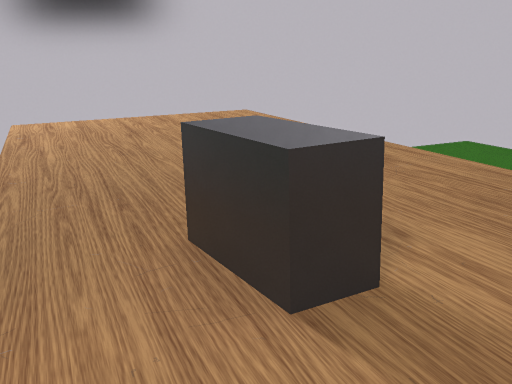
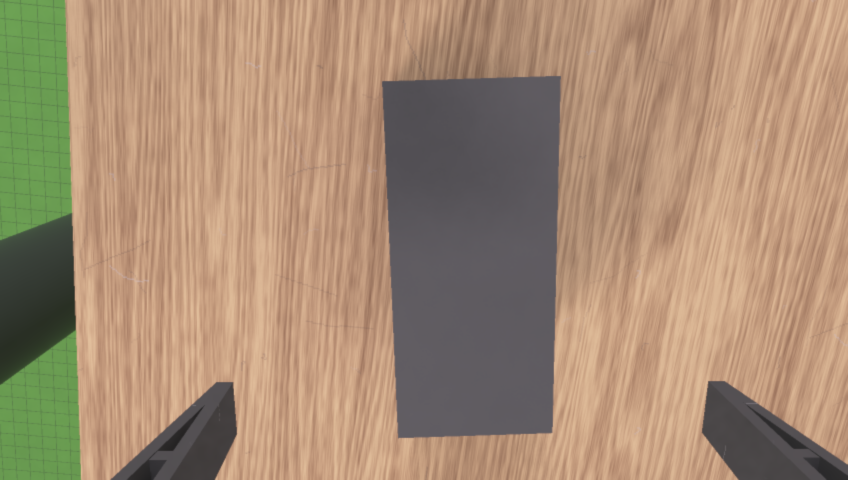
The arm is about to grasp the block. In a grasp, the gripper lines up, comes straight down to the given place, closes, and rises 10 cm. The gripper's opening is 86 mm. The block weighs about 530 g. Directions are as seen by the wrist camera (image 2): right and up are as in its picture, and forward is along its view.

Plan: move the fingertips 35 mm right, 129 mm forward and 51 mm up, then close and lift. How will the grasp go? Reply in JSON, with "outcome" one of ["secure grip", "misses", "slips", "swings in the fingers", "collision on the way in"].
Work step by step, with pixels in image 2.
Open fingertips: (424, 186) and (645, 187)
Their height above the table: 47 mm
Way in: a finger hits the block at (426, 187).
Answer: {"outcome": "collision on the way in"}
